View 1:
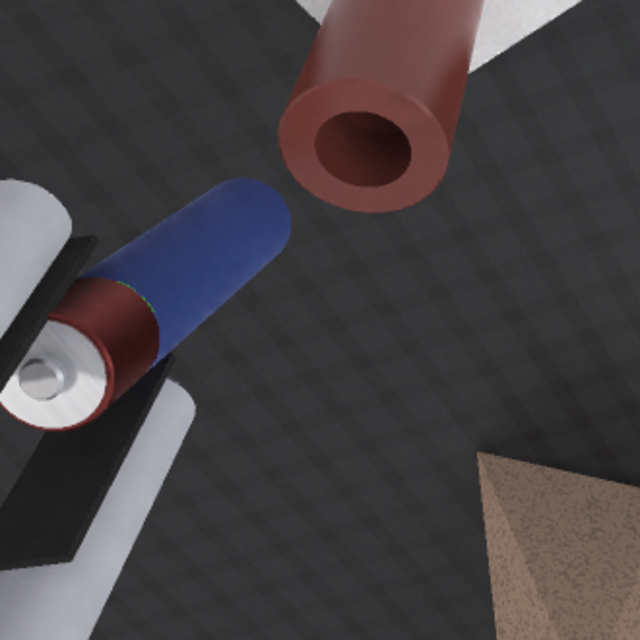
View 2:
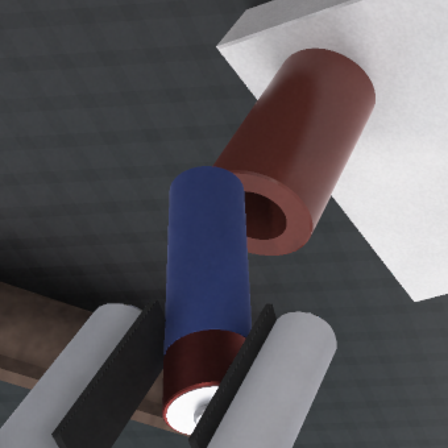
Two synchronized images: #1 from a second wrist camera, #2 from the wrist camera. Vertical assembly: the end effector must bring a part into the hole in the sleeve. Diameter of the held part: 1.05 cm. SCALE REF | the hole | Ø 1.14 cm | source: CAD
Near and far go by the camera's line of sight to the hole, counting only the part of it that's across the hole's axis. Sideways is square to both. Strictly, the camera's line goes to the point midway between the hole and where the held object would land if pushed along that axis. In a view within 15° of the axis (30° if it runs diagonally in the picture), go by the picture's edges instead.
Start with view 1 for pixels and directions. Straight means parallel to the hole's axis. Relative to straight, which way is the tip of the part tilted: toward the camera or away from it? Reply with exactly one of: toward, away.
away
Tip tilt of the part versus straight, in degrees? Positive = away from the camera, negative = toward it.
+19°
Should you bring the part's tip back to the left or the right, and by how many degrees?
The left, 12°
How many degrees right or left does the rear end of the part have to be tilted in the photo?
12° right.
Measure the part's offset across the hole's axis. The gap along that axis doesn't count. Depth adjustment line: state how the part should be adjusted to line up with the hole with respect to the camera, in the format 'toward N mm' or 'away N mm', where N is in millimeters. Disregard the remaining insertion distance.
toward 8.5 mm
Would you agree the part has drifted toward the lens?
No
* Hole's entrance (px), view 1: (363, 149)
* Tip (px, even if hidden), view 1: (246, 220)
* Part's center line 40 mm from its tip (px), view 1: (72, 355)
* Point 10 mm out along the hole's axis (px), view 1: (346, 201)
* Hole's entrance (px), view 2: (253, 216)
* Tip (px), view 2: (207, 190)
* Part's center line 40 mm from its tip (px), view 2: (209, 386)
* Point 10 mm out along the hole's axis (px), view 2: (230, 255)
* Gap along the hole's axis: 8.5 mm
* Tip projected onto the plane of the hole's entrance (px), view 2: (229, 158)
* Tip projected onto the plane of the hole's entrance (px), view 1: (265, 176)
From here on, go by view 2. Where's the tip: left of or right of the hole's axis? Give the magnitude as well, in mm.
Left, 8.1 mm
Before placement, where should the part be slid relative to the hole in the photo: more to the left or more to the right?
It should be slid more to the right.
